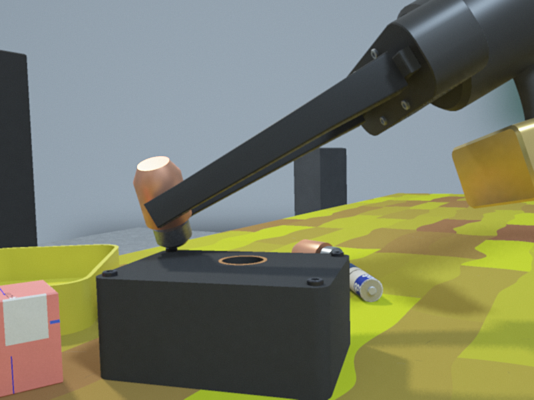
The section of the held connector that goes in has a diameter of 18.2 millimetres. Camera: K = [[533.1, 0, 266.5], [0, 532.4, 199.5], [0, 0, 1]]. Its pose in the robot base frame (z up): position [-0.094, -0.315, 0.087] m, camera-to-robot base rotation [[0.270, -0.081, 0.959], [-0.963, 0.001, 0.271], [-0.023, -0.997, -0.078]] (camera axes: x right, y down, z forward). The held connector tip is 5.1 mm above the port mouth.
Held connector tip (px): (175, 241)
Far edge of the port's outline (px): (241, 256)
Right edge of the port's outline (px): (263, 259)
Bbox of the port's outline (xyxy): [221, 256, 263, 264]
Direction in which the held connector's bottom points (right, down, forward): [0.16, 0.87, 0.46]
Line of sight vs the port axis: 79°
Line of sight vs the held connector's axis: 60°
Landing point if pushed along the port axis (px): (176, 251)
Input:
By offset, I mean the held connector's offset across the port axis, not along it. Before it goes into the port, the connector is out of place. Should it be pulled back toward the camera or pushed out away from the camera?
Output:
Pulled back
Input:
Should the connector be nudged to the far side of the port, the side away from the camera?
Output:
No
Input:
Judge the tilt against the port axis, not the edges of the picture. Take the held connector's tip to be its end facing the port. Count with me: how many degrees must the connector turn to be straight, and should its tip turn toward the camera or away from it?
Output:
22 degrees, toward the camera.
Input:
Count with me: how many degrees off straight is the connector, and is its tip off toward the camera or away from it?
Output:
22 degrees, away from the camera.
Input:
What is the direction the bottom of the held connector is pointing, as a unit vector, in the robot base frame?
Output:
[0.42, -0.03, -0.91]
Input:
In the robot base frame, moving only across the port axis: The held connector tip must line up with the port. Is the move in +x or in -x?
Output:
-x
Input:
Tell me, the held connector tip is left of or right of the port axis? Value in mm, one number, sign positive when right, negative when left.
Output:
-31
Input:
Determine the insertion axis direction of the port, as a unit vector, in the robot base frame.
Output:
[0.00, 0.00, -1.00]
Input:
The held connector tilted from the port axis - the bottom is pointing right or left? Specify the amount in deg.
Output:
11° right
